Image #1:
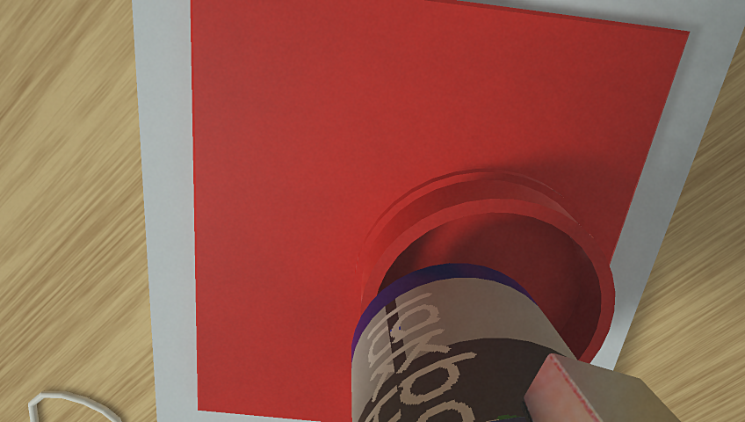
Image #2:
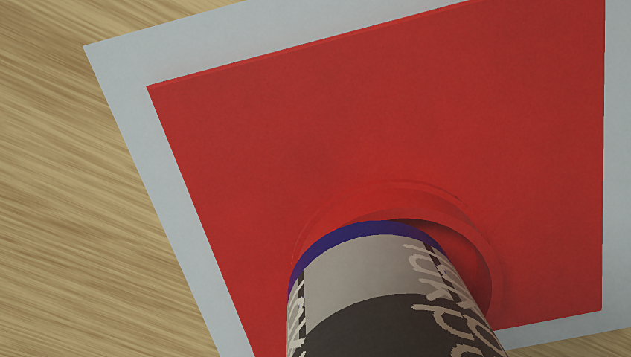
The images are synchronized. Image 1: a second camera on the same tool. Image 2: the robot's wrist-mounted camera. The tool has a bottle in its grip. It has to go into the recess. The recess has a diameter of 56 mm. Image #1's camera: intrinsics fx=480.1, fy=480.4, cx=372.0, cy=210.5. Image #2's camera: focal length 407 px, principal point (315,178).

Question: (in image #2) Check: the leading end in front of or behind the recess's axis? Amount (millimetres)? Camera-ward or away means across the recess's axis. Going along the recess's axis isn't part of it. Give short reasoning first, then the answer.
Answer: Image #2: leading end at (369,288), recess at (398,300)
Image #1: leading end at (447,346), recess at (486,317)
Let g be the gap along the axis, d the offset away from image #2's camera, and s the offset to the right in image #2
s ≈ -7.3 mm
In image #2 it looks -5.2 mm out along the axis: 0.64 g + 0.77 d + 0.03 s = -5.2
In image #1 it looks -11.5 mm across the axis (right is positive): 0.88 d + 0.48 s = -11.5
Solving: g = 3.1 mm, d = -9.1 mm
Final answer: 9.1 mm in front
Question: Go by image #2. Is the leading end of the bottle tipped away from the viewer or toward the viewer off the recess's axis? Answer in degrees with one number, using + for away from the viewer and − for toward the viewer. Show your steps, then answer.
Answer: If it were straight, the bottle would be seen about 38° from end-on
It's seen about 40° from end-on
Its back end leans 40 - 38 = 2° away from the viewer, so its leading end points toward the viewer
Final answer: -2
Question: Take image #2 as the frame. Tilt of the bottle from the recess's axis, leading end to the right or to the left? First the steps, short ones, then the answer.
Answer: Leading end at (369,288)
20 mm back along its center line: (383,341)
If it were straight, that would be at (379,339)
The difference has a component of 3.4 px to the right
At about 4.11 px/mm, that's 3.4 / 4.11 = 0.8 mm
Its back end leans asin(0.8 / 20) = 2° that way, so its leading end points to the left
Final answer: left
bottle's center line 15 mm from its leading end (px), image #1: (461,388)
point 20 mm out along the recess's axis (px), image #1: (507,372)
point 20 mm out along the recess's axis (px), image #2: (413,351)
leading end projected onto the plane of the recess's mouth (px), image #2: (368,281)
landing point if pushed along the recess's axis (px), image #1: (445,338)
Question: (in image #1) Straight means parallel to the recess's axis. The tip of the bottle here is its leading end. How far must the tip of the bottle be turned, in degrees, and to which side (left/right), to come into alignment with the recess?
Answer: 4 degrees, right
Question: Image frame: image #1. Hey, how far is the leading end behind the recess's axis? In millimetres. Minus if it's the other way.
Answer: 3.0
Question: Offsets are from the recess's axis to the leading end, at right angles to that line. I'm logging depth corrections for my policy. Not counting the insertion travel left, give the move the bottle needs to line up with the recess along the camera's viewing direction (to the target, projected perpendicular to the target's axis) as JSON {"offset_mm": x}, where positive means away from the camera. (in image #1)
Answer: {"offset_mm": -3.0}
